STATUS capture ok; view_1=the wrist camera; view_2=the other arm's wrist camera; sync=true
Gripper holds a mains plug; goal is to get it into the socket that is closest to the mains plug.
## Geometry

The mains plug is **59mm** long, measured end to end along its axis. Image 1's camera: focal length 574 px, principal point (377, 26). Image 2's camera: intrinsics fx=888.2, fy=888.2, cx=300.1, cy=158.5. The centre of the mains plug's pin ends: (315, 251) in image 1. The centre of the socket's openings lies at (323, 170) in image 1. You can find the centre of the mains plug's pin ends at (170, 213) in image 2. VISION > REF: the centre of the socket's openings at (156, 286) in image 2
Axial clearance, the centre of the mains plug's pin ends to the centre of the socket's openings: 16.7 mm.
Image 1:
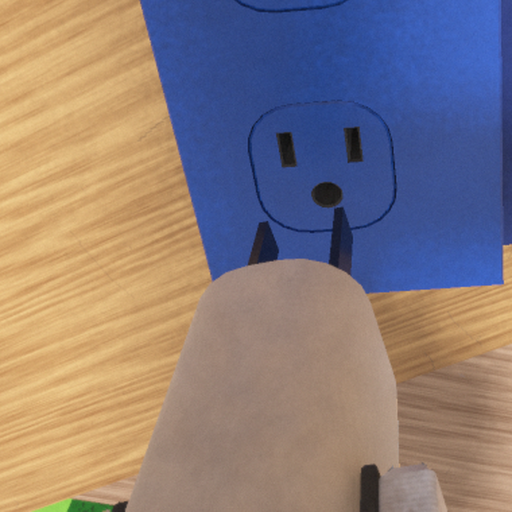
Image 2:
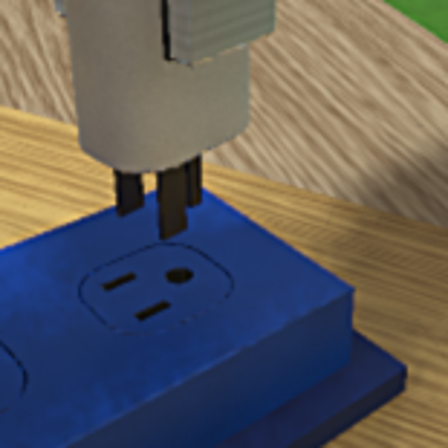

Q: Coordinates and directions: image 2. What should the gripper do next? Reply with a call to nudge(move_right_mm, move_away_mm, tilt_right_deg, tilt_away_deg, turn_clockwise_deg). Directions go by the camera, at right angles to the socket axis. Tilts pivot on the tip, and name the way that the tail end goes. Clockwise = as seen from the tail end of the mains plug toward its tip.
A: nudge(-3.8, -1.9, 0, 0, 8)
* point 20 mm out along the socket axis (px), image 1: (312, 245)
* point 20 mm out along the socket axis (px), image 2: (151, 206)
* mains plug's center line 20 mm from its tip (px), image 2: (166, 126)
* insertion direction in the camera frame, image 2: [-0.03, 0.88, 0.48]
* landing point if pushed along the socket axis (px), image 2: (174, 279)
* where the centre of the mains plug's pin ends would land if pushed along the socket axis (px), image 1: (323, 188)
